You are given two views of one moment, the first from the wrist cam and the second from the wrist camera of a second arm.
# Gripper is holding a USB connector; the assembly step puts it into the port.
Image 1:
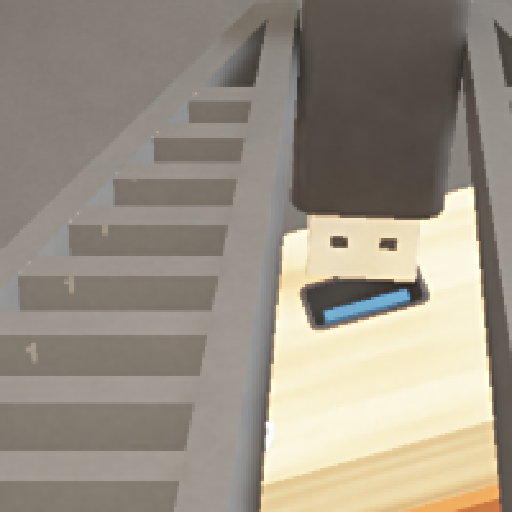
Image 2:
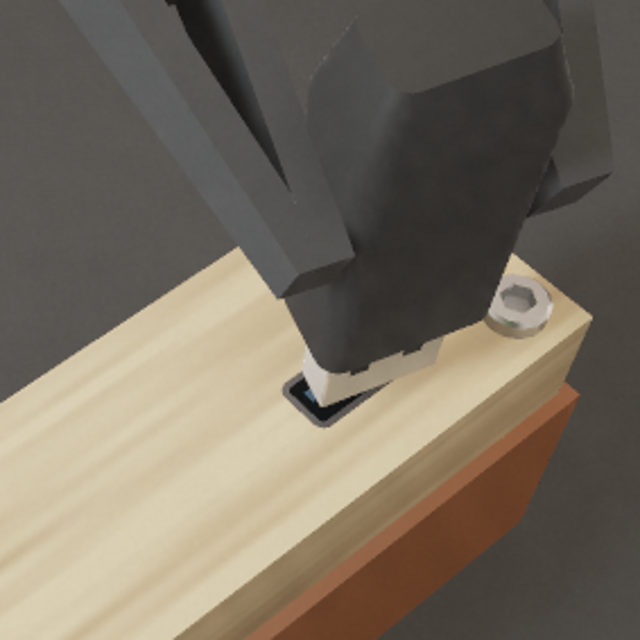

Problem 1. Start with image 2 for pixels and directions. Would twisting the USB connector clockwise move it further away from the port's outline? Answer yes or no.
Yes
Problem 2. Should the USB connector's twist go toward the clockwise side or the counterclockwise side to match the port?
counterclockwise
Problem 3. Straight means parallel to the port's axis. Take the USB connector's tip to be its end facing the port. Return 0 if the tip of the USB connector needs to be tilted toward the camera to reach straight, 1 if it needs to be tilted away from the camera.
0
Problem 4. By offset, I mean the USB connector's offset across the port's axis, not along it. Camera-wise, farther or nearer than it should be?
Nearer
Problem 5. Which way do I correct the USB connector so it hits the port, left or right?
left
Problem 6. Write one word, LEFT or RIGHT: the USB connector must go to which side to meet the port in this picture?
LEFT
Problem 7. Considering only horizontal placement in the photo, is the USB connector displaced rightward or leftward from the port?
It's displaced rightward.
